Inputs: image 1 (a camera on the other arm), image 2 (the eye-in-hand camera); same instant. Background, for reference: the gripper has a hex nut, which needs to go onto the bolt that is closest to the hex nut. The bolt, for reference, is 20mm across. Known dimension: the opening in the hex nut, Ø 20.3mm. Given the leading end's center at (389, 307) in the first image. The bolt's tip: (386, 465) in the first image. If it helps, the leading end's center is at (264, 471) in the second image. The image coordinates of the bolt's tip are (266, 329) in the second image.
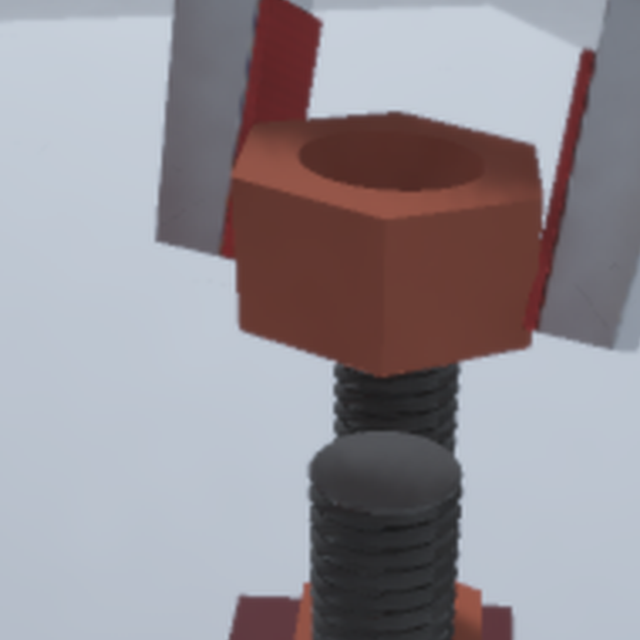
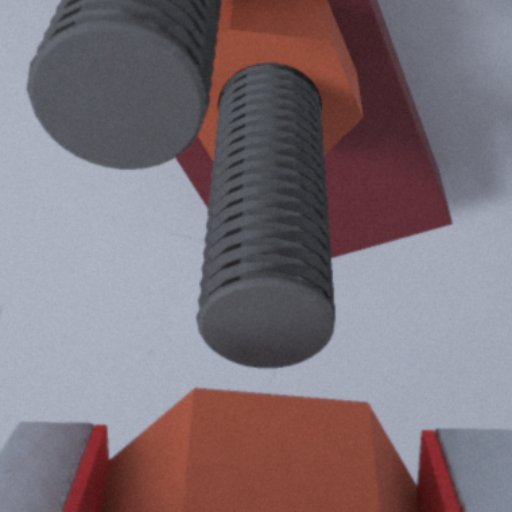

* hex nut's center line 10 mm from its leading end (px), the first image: (391, 222)
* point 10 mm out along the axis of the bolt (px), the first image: (387, 394)
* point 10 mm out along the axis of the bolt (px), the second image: (265, 390)
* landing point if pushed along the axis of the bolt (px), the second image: (266, 329)
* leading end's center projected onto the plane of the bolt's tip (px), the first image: (386, 465)
